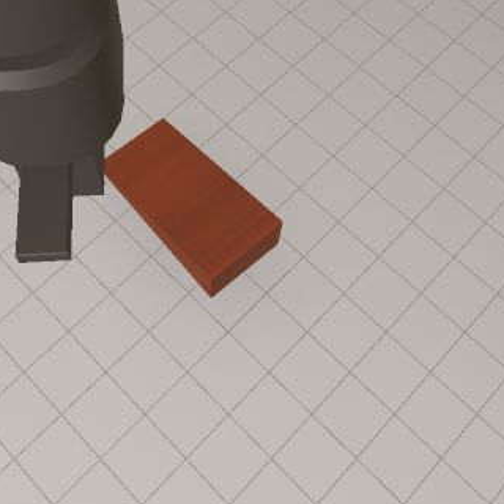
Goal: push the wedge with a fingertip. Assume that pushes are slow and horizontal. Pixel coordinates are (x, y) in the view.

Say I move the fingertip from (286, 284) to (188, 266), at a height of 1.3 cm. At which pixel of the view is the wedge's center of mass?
(200, 213)

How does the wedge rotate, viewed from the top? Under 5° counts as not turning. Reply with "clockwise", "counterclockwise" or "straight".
clockwise
